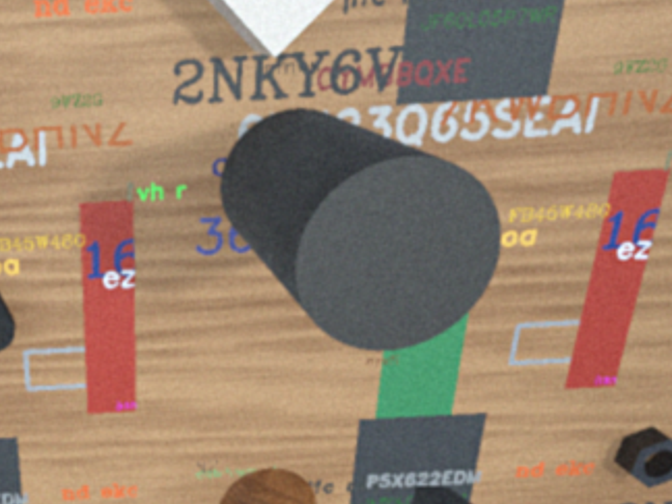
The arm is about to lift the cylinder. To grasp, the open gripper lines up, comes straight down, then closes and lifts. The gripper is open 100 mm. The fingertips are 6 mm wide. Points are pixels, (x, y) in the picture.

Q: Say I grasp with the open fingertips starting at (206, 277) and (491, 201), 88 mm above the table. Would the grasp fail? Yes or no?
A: No
